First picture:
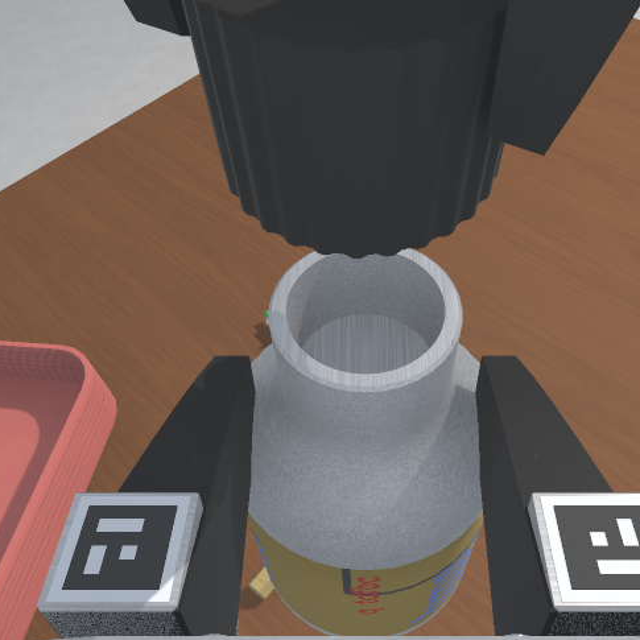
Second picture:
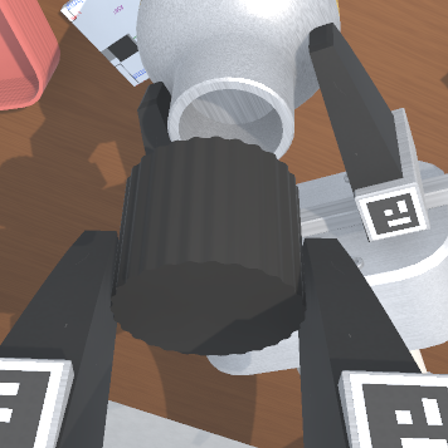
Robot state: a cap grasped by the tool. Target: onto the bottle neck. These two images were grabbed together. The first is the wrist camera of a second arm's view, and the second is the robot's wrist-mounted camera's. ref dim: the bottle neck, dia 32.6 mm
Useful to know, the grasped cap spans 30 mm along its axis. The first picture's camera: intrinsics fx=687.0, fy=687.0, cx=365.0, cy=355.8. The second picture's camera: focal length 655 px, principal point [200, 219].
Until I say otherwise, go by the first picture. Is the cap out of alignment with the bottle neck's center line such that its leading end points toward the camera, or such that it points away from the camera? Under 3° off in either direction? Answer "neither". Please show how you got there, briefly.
If it were straight, the cap would be seen about 51° from end-on
It's seen about 46° from end-on
Its rear end leans 51 - 46 = 5° toward the camera, so its leading end points away from the camera
Final answer: away
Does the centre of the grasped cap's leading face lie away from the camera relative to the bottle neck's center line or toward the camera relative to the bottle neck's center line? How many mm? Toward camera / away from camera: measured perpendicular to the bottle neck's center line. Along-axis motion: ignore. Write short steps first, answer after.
The first picture: leading end at [361, 147], bottle neck at [365, 307]
The second picture: leading end at [211, 196], bottle neck at [230, 131]
Let g be the gap along the axis, d the offset away from the first picture's camera, and s the offset to the right in the first picture
s ≈ -0.6 mm
In the first picture it looks 22.1 mm out along the axis: 0.63 g + 0.78 d = 22.1
In the second picture it looks 14.5 mm out along the axis: 0.65 g - 0.68 d - 0.34 s = 14.5
Solving: g = 28.0 mm, d = 5.7 mm
Final answer: away, 5.7 mm
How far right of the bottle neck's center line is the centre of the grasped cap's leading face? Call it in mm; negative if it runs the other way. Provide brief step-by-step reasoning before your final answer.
Leading end at [361, 147], bottle neck at [365, 307]
Gap along the axis ≈ 28.0 mm
Pushed straight on, it lands at [362, 280]
Its miss has a component of 3.4 px left
Scale that way ≈ 5.89 px/mm
Offset = 3.4 / 5.89 = 0.6 mm
Final answer: -0.6
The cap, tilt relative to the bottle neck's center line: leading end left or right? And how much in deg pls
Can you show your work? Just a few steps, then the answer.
Leading end at [361, 147]
20 mm back along its center line: [360, 15]
If it were straight, that would be at [360, 5]
The difference has a component of 0.1 px left
At about 8.78 px/mm, that's 0.1 / 8.78 = 0.0 mm
Its rear end leans asin(0.0 / 20) = 0° that way
Final answer: 0°
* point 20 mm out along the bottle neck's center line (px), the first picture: [365, 219]
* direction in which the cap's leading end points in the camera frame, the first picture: [0.00, 0.49, 0.87]
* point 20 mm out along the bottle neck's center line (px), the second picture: [226, 186]
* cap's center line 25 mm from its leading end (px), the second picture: [208, 293]
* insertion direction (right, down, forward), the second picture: [0.08, -0.75, 0.66]
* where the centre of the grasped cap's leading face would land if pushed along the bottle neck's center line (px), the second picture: [219, 115]
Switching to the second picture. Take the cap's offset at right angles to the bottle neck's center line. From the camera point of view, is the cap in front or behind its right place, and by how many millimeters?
In front, 4.9 mm
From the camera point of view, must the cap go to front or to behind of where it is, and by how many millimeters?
To behind, 4.9 mm
